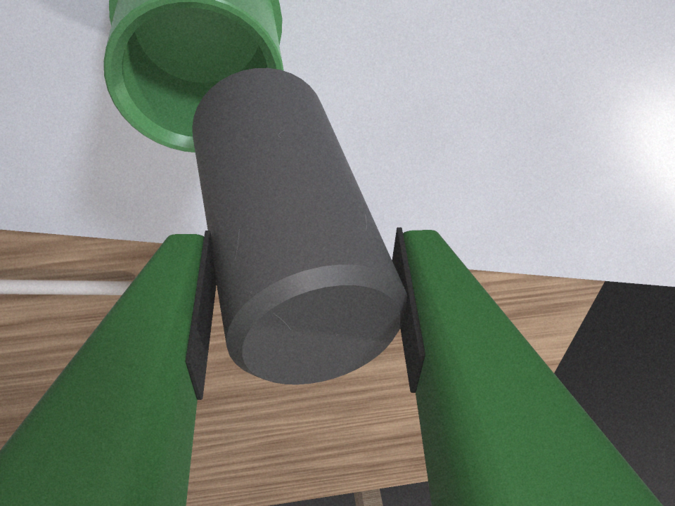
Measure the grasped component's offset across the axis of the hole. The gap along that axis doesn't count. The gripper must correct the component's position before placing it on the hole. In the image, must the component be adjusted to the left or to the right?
To the left

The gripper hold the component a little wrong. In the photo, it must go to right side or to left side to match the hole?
Left side

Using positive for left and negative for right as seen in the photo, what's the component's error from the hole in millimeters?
-12.9 mm

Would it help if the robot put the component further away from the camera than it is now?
No

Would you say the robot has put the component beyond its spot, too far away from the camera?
Yes

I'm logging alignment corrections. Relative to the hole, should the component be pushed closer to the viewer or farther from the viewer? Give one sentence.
It should be pushed closer to the viewer.

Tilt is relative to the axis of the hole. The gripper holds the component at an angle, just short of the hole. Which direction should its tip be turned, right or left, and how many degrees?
Right, 6 degrees

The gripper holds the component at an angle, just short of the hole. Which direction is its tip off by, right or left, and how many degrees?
Left, 6 degrees

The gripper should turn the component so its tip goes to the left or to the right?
So the tip goes to the right.
